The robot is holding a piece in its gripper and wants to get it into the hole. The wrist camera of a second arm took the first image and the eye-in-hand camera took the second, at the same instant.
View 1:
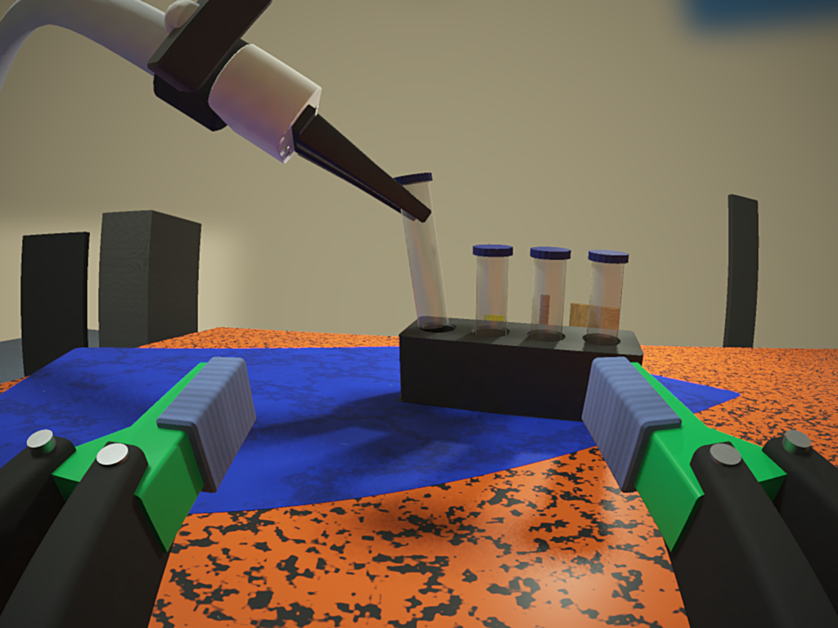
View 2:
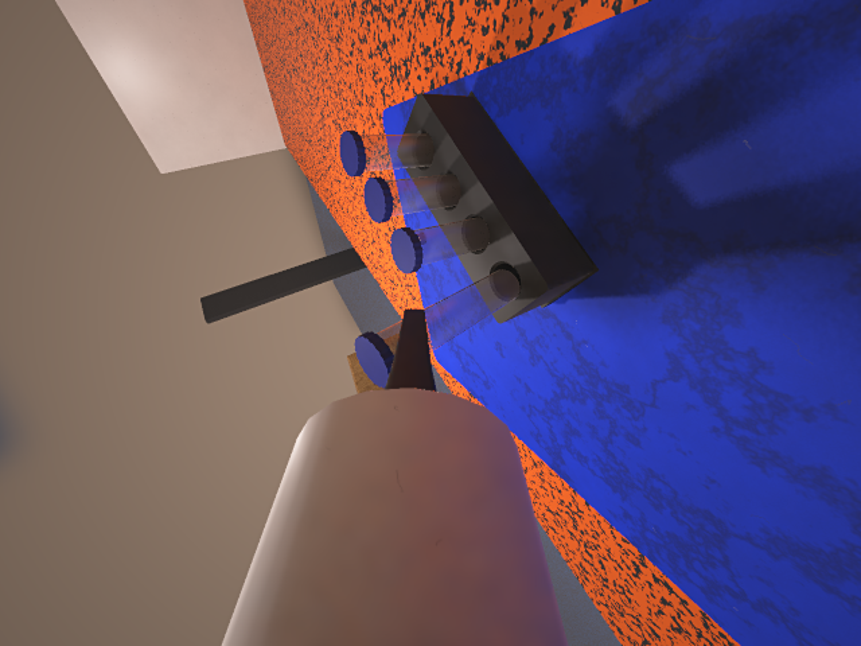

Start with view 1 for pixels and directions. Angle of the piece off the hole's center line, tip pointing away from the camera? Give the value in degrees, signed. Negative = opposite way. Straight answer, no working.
0
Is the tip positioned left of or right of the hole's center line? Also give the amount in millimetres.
left, 3.3 mm
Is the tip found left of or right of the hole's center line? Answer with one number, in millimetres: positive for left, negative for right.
3.3
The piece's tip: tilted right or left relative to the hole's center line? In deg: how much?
right, 7°
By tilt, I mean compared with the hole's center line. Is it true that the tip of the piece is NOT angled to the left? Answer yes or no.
yes
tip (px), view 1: [433, 325]
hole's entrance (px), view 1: [437, 327]
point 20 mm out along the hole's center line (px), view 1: [437, 302]
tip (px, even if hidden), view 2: [506, 285]
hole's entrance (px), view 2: [504, 281]
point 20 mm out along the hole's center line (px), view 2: [484, 288]
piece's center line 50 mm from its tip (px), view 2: [459, 312]
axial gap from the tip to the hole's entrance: 1.5 mm
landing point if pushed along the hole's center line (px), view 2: [507, 284]
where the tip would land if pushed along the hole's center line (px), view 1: [433, 327]
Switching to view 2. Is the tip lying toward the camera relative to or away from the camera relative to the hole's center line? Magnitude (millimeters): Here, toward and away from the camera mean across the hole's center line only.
toward, 1.9 mm
